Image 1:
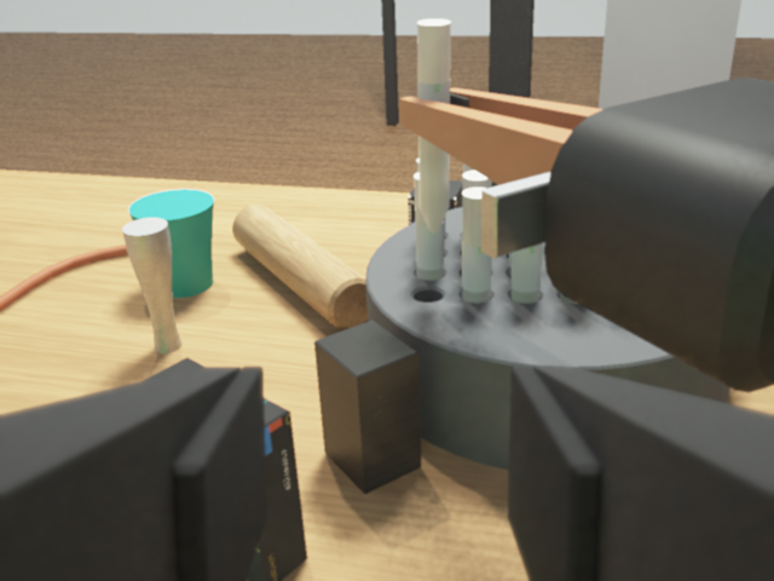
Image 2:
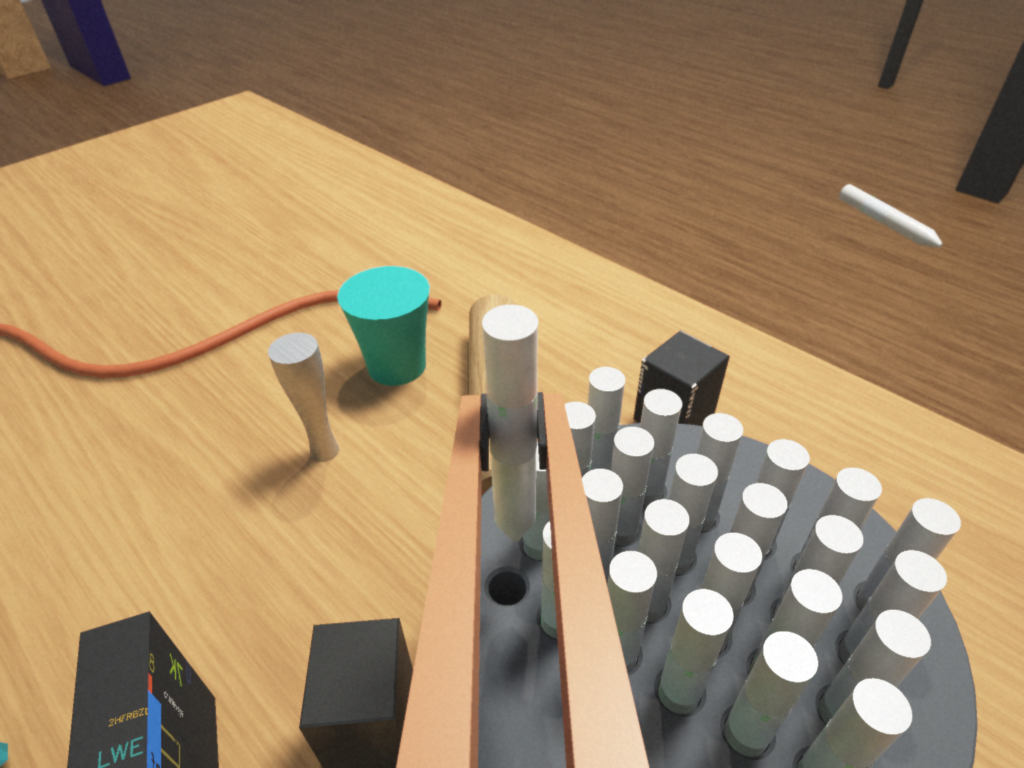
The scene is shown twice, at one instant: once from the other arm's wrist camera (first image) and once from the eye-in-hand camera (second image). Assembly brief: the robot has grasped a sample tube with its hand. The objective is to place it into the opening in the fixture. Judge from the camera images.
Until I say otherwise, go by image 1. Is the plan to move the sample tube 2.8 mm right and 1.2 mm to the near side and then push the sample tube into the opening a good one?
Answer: Not yet. That move goes the wrong way. Move the sample tube 2.8 mm left and 1.2 mm to the near side. Then slide it straight in.
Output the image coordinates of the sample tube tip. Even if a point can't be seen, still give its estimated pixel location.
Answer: (434, 231)
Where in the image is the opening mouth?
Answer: (428, 294)
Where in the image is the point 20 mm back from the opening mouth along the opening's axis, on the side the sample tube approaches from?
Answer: (427, 249)
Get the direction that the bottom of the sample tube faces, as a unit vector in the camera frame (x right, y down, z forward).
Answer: [0.03, 0.88, 0.48]
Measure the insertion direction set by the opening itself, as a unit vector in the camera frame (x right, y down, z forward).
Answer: [0.04, 0.88, 0.47]
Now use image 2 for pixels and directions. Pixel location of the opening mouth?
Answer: (507, 586)
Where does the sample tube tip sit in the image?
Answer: (515, 537)
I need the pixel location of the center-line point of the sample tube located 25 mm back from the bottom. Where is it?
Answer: (514, 484)
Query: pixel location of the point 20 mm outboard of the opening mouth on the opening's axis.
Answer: (505, 550)
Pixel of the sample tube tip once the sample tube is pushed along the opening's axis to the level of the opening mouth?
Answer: (516, 587)
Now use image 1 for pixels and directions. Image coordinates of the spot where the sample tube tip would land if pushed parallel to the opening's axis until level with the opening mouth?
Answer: (435, 292)
